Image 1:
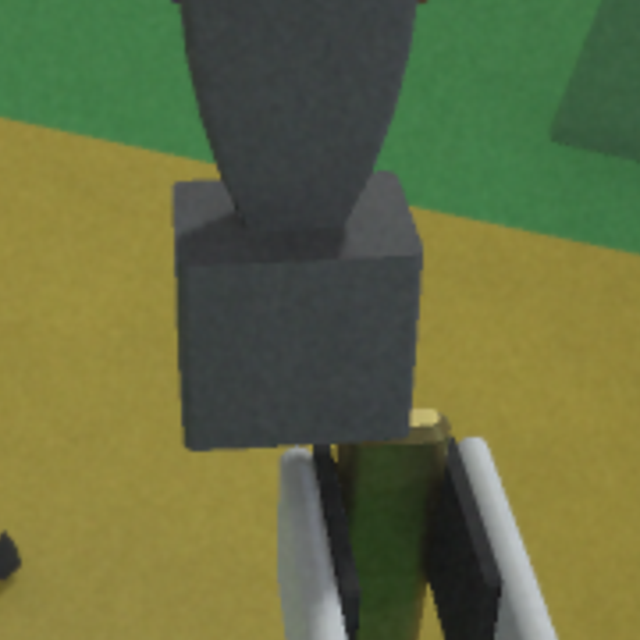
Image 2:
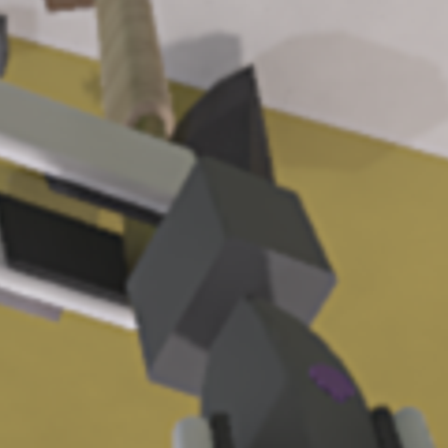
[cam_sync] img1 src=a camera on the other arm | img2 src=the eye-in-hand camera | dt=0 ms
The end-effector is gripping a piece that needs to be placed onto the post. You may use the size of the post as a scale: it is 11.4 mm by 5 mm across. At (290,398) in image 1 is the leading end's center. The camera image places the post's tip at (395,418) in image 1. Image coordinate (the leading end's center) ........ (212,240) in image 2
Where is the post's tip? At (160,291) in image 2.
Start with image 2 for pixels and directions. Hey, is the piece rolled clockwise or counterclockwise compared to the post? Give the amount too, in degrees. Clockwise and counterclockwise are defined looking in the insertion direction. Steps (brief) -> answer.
Across its leading end, its midline runs from (160,221) to (262,259)
Matched to the post, that would run from (161,219) to (261,261)
So it's rolled about 2° counterclockwise
Final answer: 2° counterclockwise

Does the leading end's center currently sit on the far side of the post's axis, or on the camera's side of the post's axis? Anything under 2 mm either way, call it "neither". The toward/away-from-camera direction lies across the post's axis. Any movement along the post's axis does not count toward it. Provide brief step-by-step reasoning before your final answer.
Image 2: leading end at (212,240), post at (160,291)
Image 1: leading end at (290,398), post at (395,418)
Let g be the gap along the axis, d the offset away from image 2's camera, and s the offset to the right in image 2
s ≈ 7.8 mm
In image 2 it looks -5.6 mm out along the axis: 0.51 g + 0.86 d - 0.03 s = -5.6
In image 1 it looks 0.9 mm out along the axis: 0.73 g + 0.51 d + 0.45 s = 0.9
Solving: g = 1.3 mm, d = -7.0 mm
Final answer: camera's side

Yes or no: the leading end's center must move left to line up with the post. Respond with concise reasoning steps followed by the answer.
Leading end at (212,240), post at (160,291)
Gap along the axis ≈ 1.4 mm
Pushed straight on, it lands at (211,235)
Its miss has a component of 59.1 px right
Scale that way ≈ 7.59 px/mm
Offset = 59.1 / 7.59 = 7.8 mm
Final answer: yes

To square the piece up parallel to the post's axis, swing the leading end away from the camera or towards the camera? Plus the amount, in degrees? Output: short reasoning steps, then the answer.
If it were straight, the piece would be seen about 29° from end-on
It's seen about 32° from end-on
Its rear end leans 32 - 29 = 3° away from the camera, so its leading end points towards the camera
Final answer: 3° away

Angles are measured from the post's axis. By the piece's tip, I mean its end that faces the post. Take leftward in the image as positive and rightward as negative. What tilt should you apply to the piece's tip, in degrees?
-4°

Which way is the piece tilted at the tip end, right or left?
Left

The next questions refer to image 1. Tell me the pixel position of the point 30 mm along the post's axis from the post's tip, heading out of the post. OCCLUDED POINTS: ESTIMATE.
(419,162)

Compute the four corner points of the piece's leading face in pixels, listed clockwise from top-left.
(177,359), (386,347), (411,440), (183,454)

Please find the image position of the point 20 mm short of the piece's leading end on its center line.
(293,225)

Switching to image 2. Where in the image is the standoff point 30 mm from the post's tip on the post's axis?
(177,422)

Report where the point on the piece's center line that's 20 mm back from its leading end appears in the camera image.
(240,325)

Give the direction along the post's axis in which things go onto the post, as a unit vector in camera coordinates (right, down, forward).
[-0.01, -0.38, 0.93]

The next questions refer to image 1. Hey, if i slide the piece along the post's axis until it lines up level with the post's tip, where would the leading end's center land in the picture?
(289,408)
